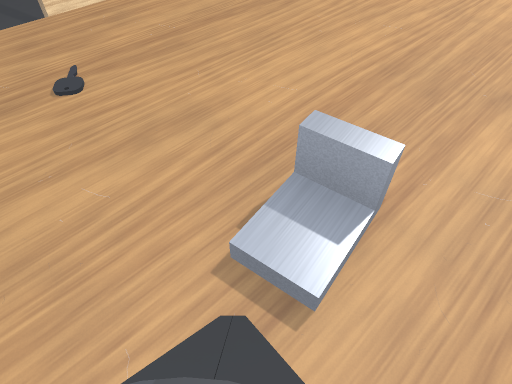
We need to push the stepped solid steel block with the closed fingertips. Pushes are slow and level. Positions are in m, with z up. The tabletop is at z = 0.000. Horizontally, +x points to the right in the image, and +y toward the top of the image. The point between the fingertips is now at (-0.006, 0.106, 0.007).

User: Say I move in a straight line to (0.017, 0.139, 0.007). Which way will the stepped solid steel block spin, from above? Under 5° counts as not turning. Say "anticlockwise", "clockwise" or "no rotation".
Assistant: no rotation

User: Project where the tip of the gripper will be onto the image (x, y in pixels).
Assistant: (281, 256)

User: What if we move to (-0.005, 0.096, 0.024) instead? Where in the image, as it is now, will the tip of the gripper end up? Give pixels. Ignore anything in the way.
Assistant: (229, 332)

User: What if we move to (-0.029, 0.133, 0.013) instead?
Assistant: (185, 261)
